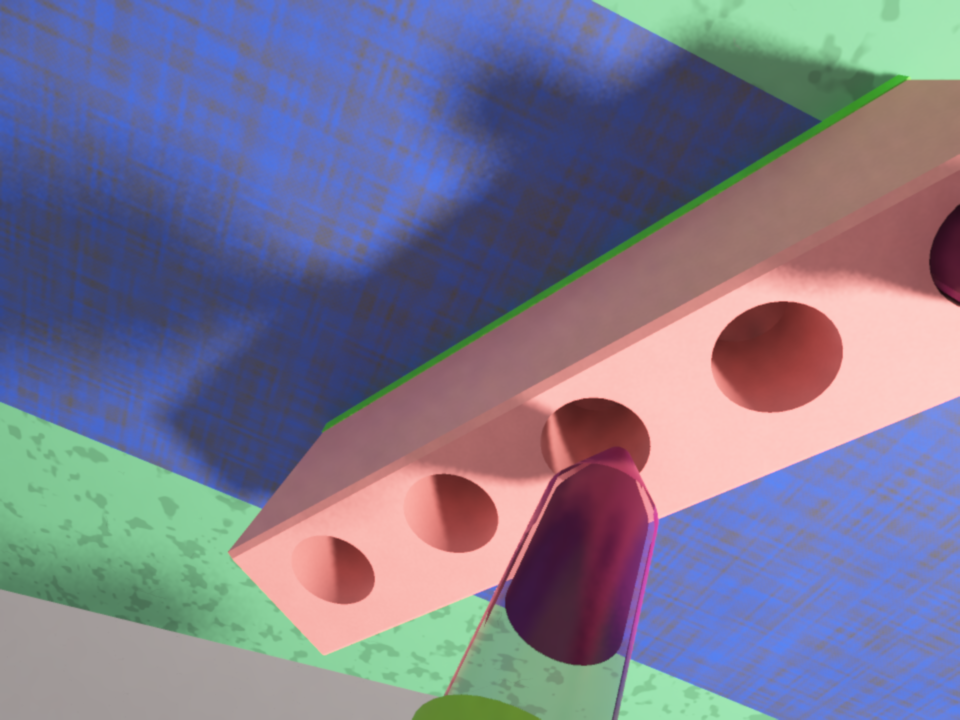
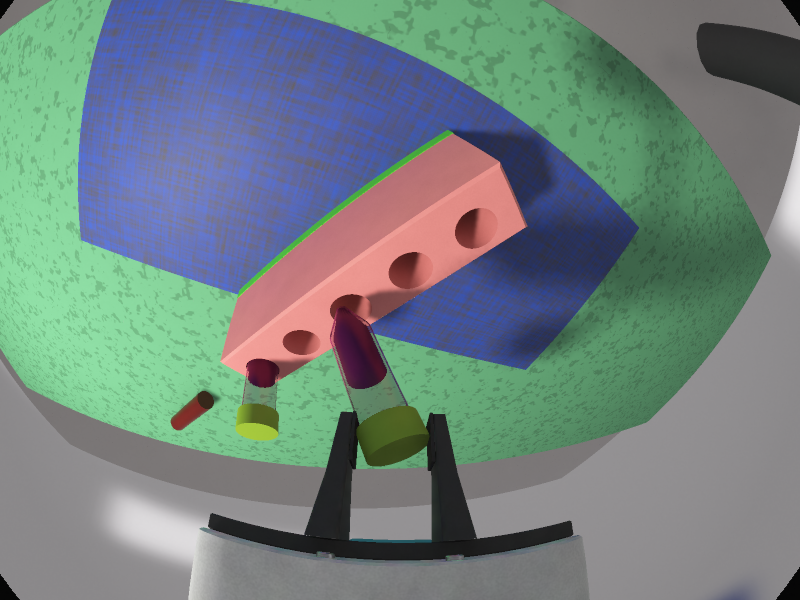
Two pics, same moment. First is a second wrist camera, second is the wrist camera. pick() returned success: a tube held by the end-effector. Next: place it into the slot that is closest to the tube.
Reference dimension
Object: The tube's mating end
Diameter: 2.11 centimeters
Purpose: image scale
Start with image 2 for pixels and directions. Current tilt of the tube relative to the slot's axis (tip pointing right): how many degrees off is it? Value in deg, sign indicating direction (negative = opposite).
-11

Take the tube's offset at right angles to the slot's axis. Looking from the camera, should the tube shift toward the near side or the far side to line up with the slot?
Far side

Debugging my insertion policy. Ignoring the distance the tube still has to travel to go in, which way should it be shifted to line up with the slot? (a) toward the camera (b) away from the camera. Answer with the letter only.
b

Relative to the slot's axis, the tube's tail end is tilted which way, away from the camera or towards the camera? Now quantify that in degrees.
Towards, 1 degree

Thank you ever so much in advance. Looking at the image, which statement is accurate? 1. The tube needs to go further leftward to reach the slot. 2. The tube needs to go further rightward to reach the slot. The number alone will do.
2

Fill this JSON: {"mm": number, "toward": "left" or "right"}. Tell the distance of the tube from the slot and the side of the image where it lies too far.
{"mm": 5, "toward": "left"}
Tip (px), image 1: [618, 457]
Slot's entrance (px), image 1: [594, 445]
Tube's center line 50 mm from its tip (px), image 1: [552, 645]
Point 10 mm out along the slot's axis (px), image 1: [593, 472]
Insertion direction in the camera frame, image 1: [0.19, -0.41, 0.89]
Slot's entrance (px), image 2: [351, 310]
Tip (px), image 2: [341, 309]
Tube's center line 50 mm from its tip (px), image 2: [371, 385]
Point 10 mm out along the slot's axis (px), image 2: [352, 323]
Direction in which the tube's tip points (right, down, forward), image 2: [-0.37, -0.61, 0.70]
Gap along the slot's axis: 1 mm
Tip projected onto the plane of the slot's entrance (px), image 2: [341, 308]
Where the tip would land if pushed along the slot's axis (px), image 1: [618, 455]

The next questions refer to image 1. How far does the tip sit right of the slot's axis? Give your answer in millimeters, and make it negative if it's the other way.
5

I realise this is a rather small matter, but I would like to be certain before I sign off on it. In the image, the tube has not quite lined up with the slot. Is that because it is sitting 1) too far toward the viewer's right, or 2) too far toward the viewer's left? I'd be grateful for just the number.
1
